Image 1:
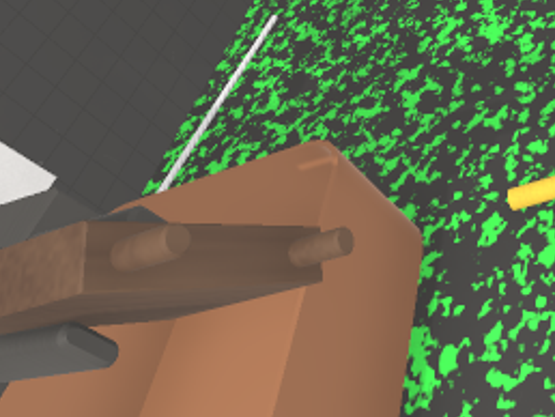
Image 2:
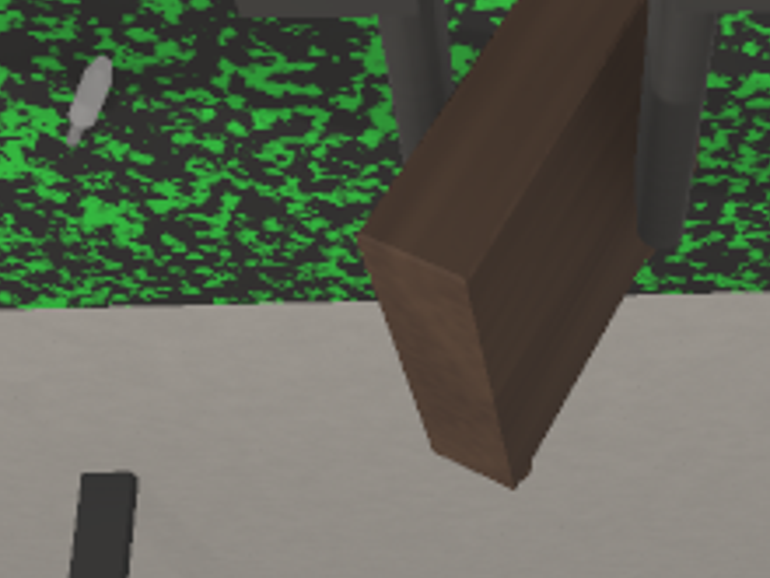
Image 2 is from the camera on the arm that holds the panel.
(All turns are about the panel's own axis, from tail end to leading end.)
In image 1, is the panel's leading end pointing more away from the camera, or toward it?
Toward
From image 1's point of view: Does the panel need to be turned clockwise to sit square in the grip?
Yes
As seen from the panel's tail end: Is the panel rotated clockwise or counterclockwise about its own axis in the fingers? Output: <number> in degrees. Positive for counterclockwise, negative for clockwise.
-28
